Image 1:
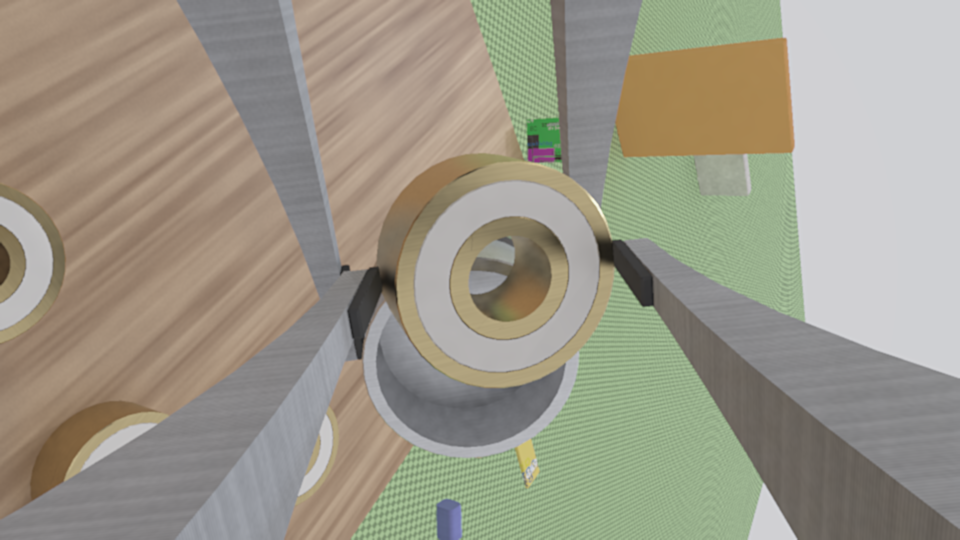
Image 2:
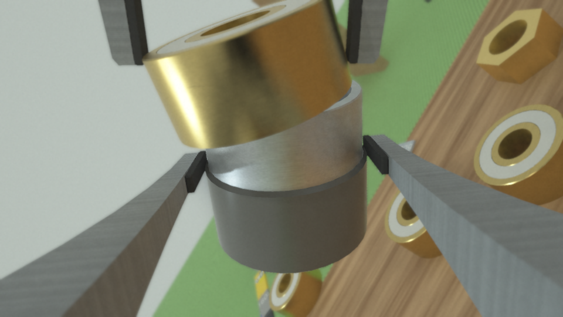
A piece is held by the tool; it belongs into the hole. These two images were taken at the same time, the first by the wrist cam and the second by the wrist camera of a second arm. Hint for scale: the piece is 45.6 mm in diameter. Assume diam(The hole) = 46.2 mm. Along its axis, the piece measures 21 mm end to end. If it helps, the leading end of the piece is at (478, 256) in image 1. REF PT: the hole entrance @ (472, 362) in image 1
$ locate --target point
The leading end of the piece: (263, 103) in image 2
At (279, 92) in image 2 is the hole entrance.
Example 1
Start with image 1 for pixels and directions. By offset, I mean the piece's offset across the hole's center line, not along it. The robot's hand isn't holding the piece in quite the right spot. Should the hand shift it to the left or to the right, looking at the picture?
It should shift it to the left.
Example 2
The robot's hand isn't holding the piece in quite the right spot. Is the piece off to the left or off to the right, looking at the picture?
It's off to the right.
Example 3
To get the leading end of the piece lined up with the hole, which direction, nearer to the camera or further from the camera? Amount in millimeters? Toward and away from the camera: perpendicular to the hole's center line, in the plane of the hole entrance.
further, 26.8 mm
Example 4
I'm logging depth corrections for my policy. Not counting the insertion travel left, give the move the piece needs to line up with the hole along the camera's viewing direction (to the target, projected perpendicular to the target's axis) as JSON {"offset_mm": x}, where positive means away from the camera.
{"offset_mm": 26.8}
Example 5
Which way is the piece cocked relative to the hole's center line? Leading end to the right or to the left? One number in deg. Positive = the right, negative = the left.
-13
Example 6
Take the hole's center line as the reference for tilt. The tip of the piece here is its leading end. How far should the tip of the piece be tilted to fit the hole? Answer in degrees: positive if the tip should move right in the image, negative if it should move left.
+13°
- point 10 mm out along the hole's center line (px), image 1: (476, 380)
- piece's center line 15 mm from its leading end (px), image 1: (501, 272)
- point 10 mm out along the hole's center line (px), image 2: (276, 61)
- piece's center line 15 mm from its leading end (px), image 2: (243, 46)
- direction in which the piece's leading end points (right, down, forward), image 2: [0.31, 0.86, 0.42]
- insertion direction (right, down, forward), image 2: [0.09, 0.90, 0.43]
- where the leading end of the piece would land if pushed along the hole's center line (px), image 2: (265, 122)
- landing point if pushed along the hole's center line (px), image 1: (476, 250)
